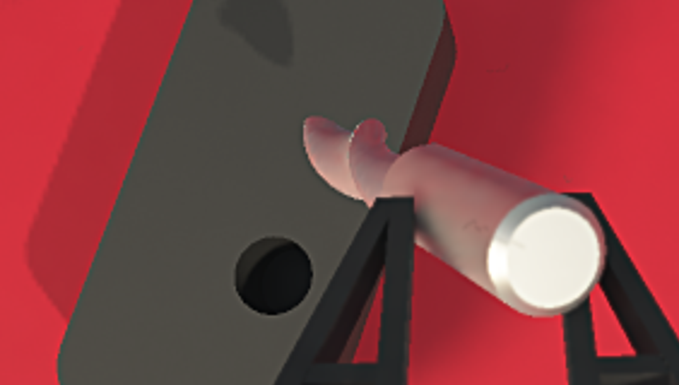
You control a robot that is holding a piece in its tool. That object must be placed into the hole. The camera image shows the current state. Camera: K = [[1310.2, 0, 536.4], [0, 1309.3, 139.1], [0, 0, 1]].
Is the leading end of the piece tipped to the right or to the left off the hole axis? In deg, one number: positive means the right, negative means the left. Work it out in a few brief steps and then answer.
Leading end at (334,142)
50 mm back along its center line: (435,196)
If it were straight, that would be at (258,61)
The difference has a component of 172.2 px to the right
At about 9.04 px/mm, that's 172.2 / 9.04 = 19.0 mm
Its rear end leans asin(19.0 / 50) = 22° that way, so its leading end points to the left
Answer: -22

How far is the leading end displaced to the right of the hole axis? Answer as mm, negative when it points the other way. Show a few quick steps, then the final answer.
Leading end at (334,142), hole at (273,275)
Gap along the axis ≈ 29.8 mm
Pushed straight in, it lands at (363,174)
Its miss has a component of 87.2 px to the right
Scale that way ≈ 5.94 px/mm
Offset = 87.2 / 5.94 = 14.7 mm
Answer: 14.7

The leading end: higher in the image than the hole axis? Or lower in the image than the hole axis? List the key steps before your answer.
Leading end at (334,142), hole at (273,275)
Gap along the axis ≈ 29.8 mm
Pushed straight in, it lands at (363,174)
Its miss has a component of 101.4 px toward the top of the picture
Scale that way ≈ 5.92 px/mm
Offset = 101.4 / 5.92 = 17.1 mm
Answer: Higher

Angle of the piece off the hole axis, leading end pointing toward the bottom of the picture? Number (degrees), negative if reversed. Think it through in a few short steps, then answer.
Leading end at (334,142)
50 mm back along its center line: (435,196)
If it were straight, that would be at (258,61)
The difference has a component of 125.3 px toward the bottom of the picture
At about 8.9 px/mm, that's 125.3 / 8.9 = 14.1 mm
Its rear end leans asin(14.1 / 50) = 16° that way, so its leading end points toward the top of the picture
Answer: -16

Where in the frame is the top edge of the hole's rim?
(274,236)

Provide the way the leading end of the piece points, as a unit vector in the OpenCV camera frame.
[-0.37, -0.12, 0.92]

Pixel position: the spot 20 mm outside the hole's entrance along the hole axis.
(245,265)

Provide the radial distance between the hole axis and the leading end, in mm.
22.6 mm
